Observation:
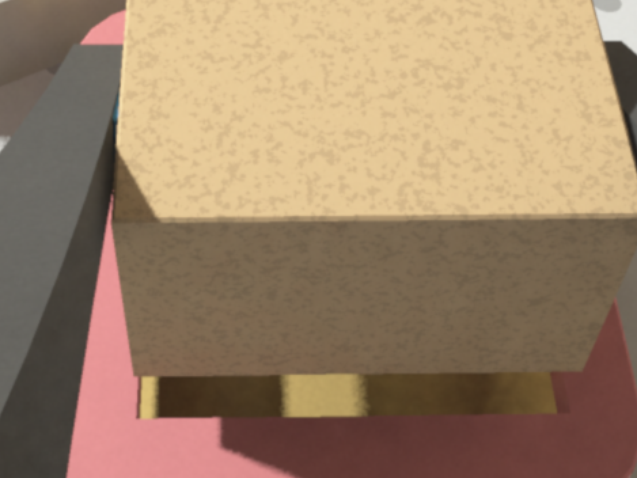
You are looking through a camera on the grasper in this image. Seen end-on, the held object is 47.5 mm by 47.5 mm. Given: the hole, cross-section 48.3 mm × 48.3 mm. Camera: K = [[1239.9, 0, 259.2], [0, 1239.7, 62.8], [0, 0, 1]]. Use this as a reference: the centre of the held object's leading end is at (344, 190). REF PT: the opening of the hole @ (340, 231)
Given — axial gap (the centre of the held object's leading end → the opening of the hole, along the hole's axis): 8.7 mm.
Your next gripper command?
It's lined up and straight, so slide it straight in.

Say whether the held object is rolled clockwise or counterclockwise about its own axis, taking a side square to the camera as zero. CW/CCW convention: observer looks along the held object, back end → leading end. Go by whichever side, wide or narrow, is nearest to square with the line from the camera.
counterclockwise
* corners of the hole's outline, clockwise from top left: (152, 82), (506, 80), (570, 413), (136, 418)
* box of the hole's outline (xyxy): [136, 80, 570, 418]
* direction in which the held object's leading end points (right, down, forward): [-0.01, 0.65, 0.76]
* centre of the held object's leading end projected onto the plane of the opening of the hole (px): (340, 230)
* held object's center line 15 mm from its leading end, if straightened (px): (352, 111)
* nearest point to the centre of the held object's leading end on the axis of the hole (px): (345, 191)
